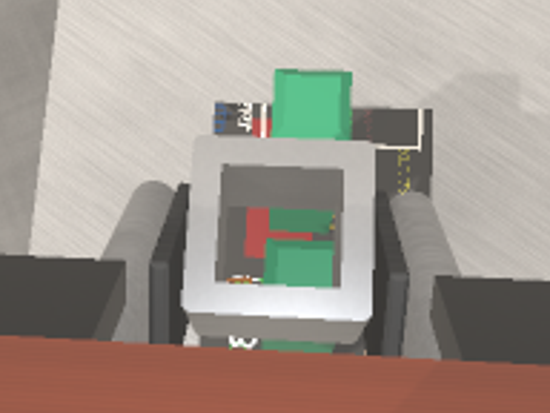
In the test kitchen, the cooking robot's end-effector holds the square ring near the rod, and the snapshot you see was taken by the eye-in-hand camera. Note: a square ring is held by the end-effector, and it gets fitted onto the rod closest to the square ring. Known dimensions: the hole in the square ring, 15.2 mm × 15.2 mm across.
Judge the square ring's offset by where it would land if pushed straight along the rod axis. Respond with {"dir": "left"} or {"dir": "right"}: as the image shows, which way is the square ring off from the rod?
{"dir": "left"}
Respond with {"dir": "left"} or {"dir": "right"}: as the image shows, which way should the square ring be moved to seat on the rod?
{"dir": "right"}
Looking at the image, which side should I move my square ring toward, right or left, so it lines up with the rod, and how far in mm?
Right, 4.5 mm
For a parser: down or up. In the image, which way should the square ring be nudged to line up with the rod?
up
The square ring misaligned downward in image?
Yes
